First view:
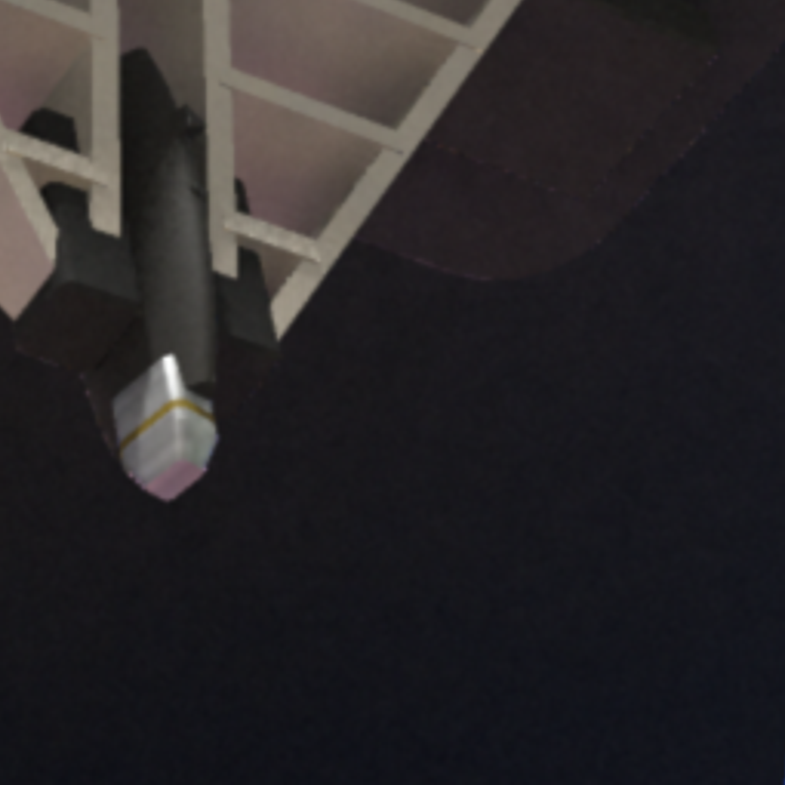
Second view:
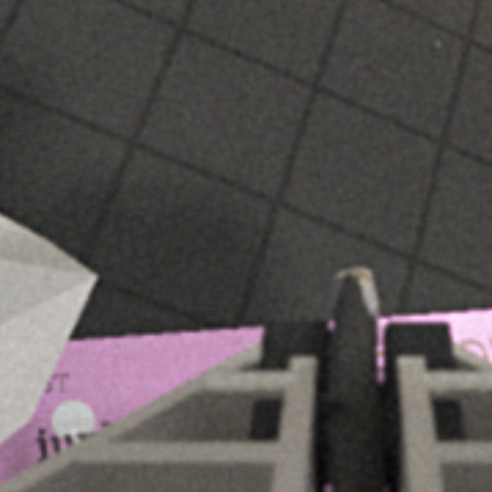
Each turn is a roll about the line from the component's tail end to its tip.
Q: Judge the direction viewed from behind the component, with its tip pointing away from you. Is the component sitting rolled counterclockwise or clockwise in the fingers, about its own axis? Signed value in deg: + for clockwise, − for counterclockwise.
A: -12
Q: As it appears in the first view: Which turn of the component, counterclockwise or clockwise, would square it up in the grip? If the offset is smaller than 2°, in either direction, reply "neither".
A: Counterclockwise
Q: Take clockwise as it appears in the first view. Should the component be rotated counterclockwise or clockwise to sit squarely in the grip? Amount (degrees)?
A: Counterclockwise, 12°
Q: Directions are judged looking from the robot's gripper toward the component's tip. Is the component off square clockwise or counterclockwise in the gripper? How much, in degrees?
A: Counterclockwise, 12°
